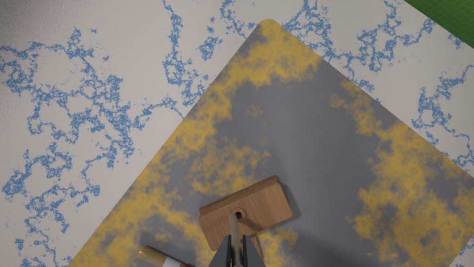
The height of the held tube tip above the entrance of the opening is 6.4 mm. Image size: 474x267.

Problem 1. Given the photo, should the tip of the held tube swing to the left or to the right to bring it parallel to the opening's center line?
Right
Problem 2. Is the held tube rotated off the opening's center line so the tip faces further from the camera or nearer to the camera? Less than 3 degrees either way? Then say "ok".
Further
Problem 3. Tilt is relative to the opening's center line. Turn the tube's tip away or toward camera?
toward
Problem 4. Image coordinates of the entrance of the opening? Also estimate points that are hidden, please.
[238, 215]
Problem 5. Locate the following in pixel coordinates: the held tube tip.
[232, 216]
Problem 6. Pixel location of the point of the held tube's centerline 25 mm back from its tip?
[233, 225]
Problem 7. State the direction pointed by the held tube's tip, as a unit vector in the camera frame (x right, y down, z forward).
[-0.05, 0.06, 1.00]
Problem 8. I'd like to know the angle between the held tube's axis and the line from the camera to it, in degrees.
18 degrees
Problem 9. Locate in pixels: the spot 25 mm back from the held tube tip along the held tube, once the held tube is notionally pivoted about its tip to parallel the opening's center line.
[232, 227]
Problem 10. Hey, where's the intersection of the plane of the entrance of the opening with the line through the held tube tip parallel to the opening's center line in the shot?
[232, 214]
